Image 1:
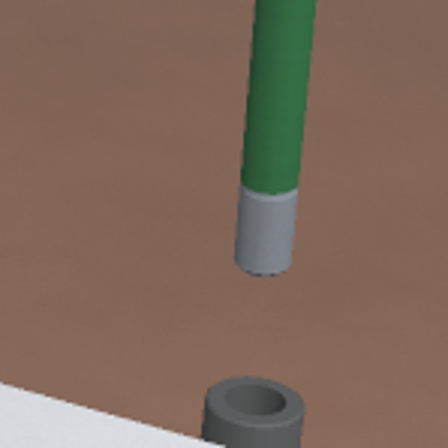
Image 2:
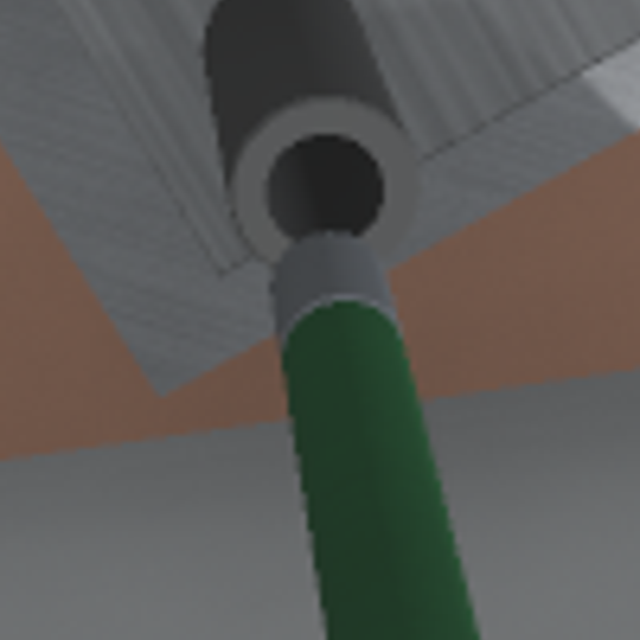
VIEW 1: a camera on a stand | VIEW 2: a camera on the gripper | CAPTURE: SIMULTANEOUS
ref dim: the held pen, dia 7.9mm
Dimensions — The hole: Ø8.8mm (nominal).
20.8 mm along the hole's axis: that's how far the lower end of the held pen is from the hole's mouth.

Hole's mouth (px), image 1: (255, 400)
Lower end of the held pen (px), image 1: (261, 266)
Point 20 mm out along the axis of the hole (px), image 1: (271, 273)
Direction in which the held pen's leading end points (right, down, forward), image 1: [-0.06, 0.81, 0.59]
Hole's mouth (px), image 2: (324, 191)
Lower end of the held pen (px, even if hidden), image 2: (327, 281)
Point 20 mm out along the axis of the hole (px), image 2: (347, 271)
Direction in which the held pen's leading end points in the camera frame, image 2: [0.00, -0.41, 0.91]
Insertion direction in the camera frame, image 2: [0.00, -0.34, 0.94]
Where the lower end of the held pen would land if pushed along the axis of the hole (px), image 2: (305, 198)
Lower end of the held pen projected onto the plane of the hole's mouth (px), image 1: (245, 398)
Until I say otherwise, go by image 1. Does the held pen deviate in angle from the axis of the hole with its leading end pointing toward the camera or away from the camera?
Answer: Away
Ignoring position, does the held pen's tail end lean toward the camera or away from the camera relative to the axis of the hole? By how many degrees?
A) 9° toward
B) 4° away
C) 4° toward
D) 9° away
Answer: C
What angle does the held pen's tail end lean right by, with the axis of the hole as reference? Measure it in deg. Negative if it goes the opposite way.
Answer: -2
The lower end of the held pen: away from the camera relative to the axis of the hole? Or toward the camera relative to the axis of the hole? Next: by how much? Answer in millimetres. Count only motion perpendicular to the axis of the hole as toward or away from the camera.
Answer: Away, 0.1 mm
